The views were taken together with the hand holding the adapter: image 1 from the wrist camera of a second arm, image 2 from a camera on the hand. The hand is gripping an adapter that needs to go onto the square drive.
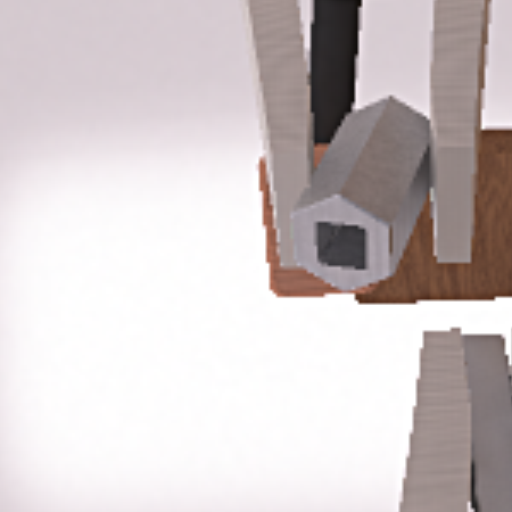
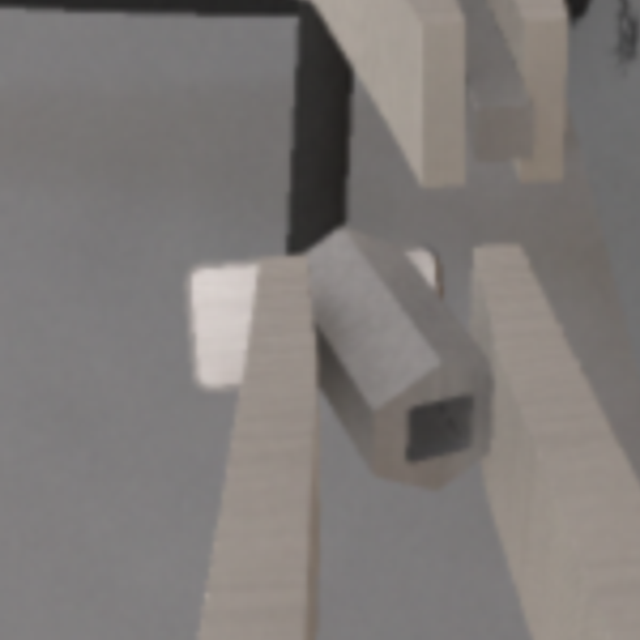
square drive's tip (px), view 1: (480, 352)
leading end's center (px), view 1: (341, 245)
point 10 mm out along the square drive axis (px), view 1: (473, 309)
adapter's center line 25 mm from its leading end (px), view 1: (389, 148)
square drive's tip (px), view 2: (505, 134)
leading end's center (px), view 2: (341, 287)
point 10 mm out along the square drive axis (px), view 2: (521, 176)
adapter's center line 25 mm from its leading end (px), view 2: (432, 419)
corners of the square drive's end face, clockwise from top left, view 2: (475, 107), (535, 104), (533, 159), (474, 162)
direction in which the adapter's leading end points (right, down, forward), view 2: [-0.31, -0.47, 0.83]
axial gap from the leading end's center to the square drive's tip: 2.7 mm
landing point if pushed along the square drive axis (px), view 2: (339, 274)
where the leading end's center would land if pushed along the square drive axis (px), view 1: (341, 257)

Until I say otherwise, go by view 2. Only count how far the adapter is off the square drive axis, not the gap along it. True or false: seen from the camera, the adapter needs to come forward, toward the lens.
True

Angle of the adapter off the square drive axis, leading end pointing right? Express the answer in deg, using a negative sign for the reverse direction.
-15

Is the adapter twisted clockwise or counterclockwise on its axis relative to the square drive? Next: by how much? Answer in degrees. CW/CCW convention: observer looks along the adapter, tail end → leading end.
0°

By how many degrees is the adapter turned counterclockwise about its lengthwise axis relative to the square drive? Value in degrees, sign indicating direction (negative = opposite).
0

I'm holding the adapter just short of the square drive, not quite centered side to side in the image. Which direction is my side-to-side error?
Leftward.

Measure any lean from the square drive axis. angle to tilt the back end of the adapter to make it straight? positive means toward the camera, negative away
+6°

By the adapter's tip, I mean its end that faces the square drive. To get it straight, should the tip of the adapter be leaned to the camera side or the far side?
Lean it 6° to the far side.
